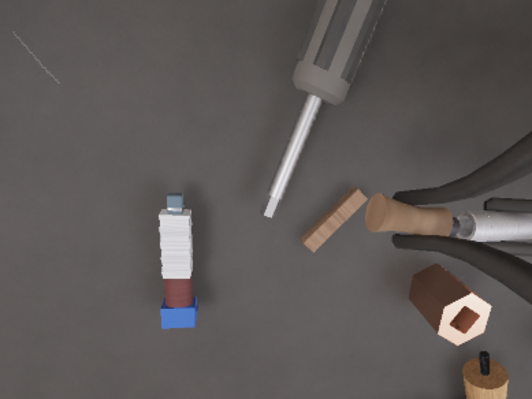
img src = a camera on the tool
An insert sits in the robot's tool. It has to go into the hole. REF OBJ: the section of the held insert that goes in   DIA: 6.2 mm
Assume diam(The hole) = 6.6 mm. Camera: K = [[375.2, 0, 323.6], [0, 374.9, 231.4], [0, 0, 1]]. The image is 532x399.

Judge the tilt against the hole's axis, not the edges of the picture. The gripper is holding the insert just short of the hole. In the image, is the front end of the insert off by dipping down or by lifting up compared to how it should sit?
down

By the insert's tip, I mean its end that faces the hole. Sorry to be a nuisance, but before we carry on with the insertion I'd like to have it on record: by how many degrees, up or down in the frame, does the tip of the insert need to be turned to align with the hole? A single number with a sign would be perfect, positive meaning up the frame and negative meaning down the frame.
+9°
